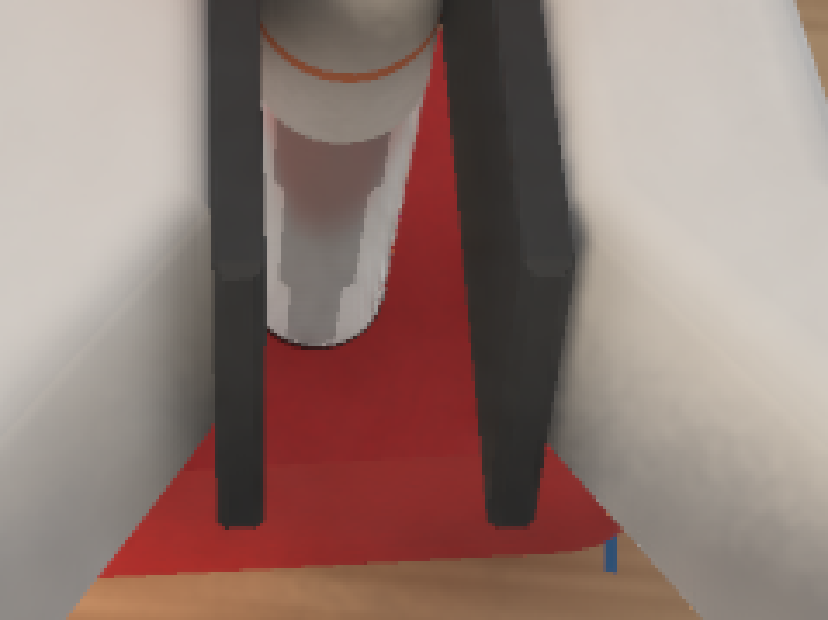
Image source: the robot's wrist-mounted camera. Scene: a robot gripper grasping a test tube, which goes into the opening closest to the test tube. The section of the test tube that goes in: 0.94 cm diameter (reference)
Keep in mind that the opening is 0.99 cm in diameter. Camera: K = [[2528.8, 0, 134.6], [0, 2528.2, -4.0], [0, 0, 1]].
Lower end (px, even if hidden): [315, 282]
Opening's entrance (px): [314, 280]
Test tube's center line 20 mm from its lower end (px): [326, 189]
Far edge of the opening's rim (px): [321, 211]
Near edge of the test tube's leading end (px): [309, 342]
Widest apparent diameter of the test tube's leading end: 124 px
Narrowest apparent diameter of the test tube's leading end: 119 px
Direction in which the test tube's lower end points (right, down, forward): [0.03, 0.39, 0.92]
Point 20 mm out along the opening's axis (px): [324, 187]
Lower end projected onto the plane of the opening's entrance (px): [315, 289]
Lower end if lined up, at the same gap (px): [314, 273]
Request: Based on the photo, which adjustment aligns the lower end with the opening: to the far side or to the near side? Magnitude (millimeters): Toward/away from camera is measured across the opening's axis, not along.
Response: 0.6 mm to the far side
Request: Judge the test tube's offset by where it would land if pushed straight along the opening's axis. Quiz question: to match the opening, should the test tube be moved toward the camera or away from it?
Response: Away from it
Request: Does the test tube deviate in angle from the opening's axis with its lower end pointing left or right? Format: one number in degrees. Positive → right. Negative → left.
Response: 0
